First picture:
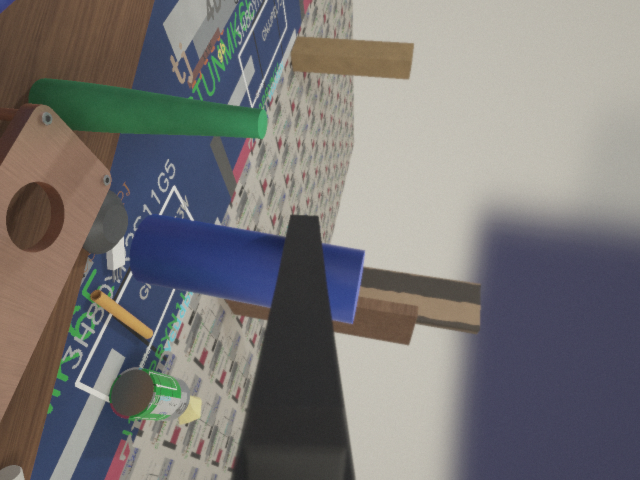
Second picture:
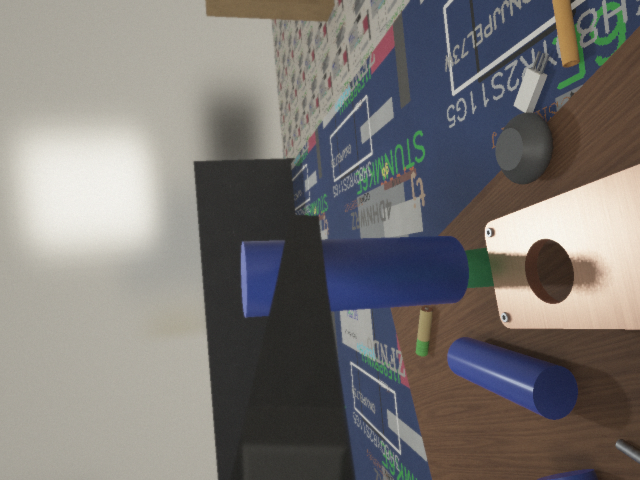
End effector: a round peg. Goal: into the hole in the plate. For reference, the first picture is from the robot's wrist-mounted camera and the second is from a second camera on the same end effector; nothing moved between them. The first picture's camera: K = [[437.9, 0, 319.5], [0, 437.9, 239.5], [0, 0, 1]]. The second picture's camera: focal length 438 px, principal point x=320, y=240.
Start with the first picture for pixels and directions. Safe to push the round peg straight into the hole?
Not yet. Swing the round peg's tail end 2° nearer to the camera, pivoting on its tip. Shift the round peg 5.4 mm toward the top of the picture and 3.1 mm nearer to the camera. Then push it straight in.
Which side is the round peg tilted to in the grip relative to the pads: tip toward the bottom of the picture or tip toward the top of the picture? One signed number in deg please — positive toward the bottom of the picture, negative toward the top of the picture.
-2
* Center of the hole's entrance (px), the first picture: x=37, y=217
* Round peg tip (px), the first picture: x=149, y=248
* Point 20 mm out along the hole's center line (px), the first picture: x=81, y=223
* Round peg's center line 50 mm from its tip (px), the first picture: x=274, y=271
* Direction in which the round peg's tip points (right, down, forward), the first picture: [-0.98, -0.17, 0.14]
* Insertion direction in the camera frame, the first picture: [-0.98, -0.14, 0.17]
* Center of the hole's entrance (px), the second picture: x=547, y=271
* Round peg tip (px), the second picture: x=449, y=269
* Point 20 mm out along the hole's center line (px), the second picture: x=507, y=275
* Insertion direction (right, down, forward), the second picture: [0.97, -0.08, 0.24]
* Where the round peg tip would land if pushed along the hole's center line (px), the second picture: x=552, y=259
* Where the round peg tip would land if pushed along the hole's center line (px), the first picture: x=41, y=231
